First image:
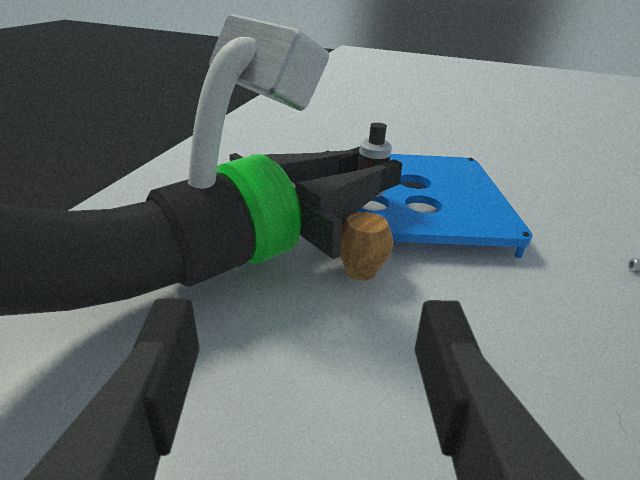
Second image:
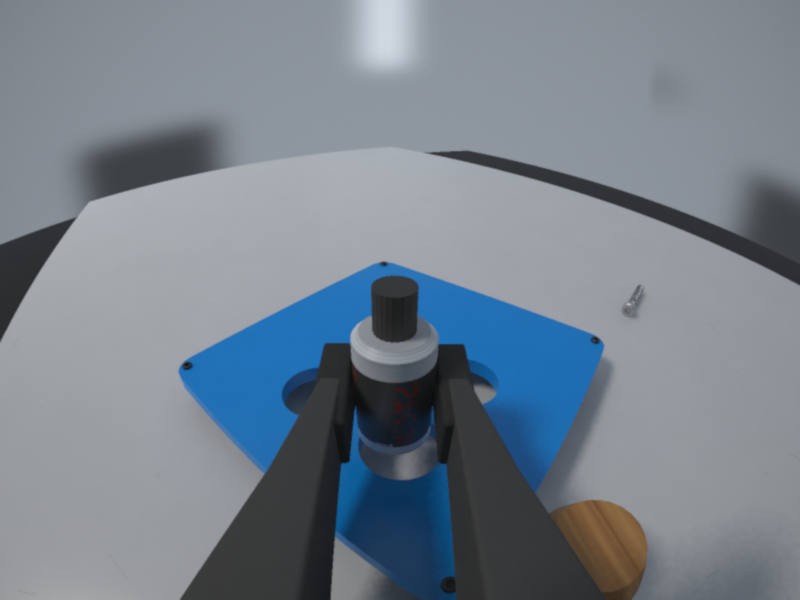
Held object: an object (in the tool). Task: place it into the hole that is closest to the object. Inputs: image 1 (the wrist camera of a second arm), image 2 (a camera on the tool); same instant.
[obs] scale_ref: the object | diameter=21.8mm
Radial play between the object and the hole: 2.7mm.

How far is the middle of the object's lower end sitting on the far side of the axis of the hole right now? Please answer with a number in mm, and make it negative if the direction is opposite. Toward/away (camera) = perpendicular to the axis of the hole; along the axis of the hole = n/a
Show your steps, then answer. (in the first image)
The first image: bottom at x=370, y=191, hole at x=371, y=201
The second image: bottom at x=393, y=430, hole at x=401, y=444
Let g be the gap along the axis, d the offset away from the first image's camera, and s the offset to the right in the first image
s ≈ -1.6 mm
In the first image it looks 6.8 mm out along the axis: 0.89 g + 0.45 d = 6.8
In the second image it looks -2.3 mm across the axis (right is positive): -0.7 d + 0.72 s = -2.3
Solving: g = 6.8 mm, d = 1.6 mm
Answer: 1.6
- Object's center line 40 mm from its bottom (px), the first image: x=376, y=138
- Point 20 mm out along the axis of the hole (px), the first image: x=374, y=176
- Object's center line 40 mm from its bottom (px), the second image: x=394, y=320
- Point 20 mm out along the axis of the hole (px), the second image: x=402, y=400
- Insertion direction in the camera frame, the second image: [-0.01, 0.87, 0.50]
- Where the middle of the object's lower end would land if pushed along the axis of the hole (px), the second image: x=393, y=444
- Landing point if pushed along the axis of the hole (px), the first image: x=368, y=200
